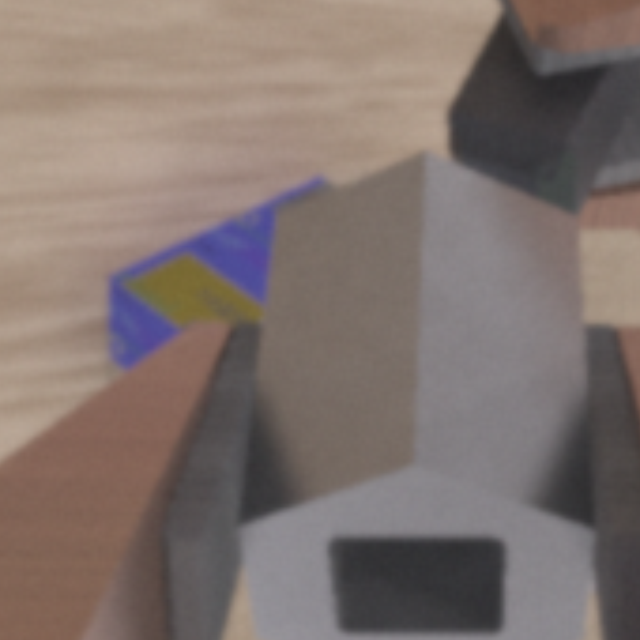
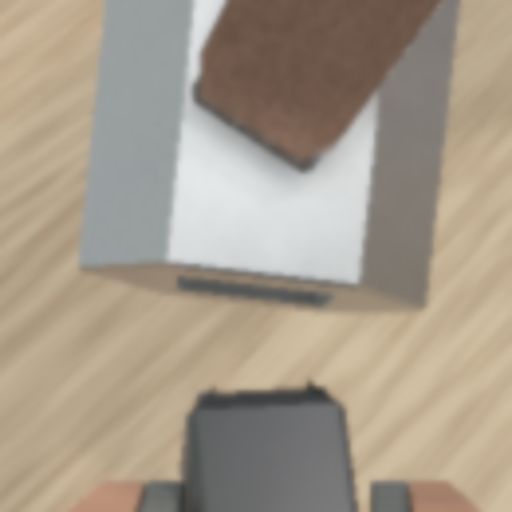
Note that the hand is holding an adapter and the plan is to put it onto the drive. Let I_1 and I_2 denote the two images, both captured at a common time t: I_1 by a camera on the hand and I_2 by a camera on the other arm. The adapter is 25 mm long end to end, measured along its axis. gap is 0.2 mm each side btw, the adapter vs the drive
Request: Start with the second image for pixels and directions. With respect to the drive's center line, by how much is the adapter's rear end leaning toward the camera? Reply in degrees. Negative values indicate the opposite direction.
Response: 21

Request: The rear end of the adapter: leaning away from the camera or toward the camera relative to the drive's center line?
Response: toward

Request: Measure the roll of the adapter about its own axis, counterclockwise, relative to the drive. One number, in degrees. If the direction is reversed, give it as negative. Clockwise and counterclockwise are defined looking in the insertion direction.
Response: -2

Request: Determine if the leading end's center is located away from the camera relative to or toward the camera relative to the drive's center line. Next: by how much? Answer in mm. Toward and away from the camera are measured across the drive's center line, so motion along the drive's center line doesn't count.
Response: 2 mm away

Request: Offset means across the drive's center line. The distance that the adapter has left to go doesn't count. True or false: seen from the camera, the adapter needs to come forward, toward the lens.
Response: True

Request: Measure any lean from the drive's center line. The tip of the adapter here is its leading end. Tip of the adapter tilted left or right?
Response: Left

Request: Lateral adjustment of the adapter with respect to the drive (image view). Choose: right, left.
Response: Left
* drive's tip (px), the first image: (501, 191)
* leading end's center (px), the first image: (428, 274)
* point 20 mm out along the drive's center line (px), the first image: (383, 423)
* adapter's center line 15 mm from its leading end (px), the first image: (422, 449)
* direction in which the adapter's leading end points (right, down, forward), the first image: [0.01, -0.74, 0.67]
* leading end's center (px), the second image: (253, 292)
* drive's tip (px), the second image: (256, 408)
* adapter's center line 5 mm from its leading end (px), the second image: (261, 214)
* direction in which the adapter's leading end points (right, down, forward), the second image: [-0.11, 0.99, 0.03]
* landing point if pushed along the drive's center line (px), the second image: (267, 418)
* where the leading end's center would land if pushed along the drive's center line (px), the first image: (478, 177)
